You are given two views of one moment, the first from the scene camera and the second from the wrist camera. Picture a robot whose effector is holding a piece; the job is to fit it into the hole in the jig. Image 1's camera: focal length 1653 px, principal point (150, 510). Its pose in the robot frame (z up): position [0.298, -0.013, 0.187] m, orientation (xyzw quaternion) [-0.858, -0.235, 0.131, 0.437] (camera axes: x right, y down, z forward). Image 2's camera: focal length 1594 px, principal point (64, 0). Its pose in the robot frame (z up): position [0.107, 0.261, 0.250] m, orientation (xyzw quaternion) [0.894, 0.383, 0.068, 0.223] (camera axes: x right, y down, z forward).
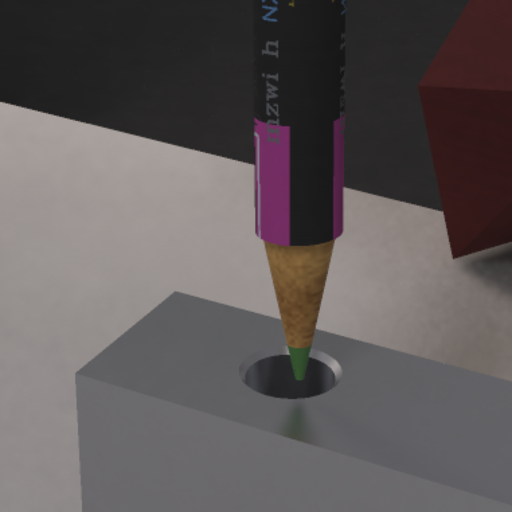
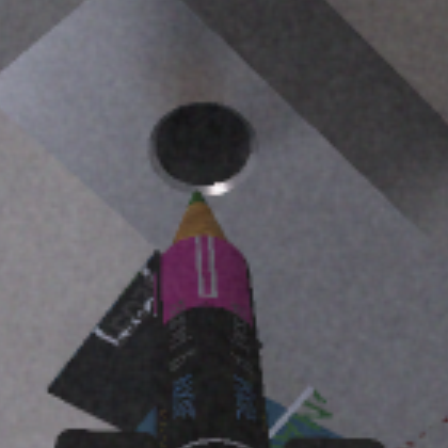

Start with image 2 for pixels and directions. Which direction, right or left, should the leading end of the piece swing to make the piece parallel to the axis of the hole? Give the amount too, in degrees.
0°
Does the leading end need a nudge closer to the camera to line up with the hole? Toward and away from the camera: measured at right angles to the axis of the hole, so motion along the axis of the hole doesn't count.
yes
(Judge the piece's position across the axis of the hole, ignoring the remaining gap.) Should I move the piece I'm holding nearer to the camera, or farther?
I should move it nearer.
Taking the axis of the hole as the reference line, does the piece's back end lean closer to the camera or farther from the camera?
closer
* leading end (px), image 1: (299, 378)
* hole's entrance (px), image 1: (290, 371)
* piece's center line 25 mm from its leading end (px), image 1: (299, 218)
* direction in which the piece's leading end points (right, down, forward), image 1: [0.05, 0.87, 0.49]
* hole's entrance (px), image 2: (203, 149)
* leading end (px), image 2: (197, 194)
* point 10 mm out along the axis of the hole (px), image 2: (205, 188)
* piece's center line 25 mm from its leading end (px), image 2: (202, 285)
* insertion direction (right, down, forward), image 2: [0.05, -0.45, 0.89]
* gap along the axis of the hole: 2 mm
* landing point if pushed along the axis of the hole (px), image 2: (196, 185)
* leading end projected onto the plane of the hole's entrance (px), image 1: (299, 392)
